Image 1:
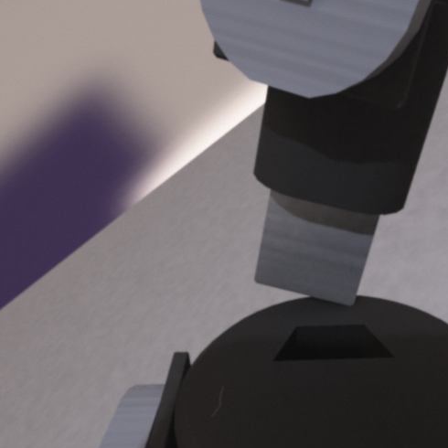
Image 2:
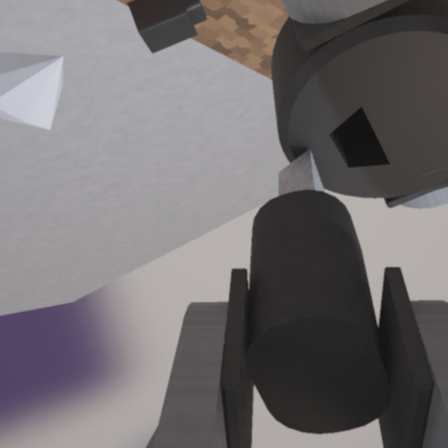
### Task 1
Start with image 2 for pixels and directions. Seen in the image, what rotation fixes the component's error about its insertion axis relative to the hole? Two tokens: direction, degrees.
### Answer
anticlockwise 8
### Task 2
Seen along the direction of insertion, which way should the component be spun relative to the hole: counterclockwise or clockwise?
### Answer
It should be spun counterclockwise.
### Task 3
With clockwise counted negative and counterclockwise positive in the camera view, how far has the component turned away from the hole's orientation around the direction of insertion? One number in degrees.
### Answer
-8°
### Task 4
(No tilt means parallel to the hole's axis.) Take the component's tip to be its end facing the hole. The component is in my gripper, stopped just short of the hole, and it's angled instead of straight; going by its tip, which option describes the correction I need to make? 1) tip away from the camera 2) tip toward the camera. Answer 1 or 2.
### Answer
2
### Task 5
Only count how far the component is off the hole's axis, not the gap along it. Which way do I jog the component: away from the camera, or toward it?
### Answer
toward
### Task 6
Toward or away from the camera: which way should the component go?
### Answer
Toward the camera
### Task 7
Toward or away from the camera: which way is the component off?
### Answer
Away from the camera
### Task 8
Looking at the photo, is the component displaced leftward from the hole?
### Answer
Yes
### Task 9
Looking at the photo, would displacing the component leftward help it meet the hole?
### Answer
No
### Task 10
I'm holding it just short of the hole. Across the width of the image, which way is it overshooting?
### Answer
To the left.
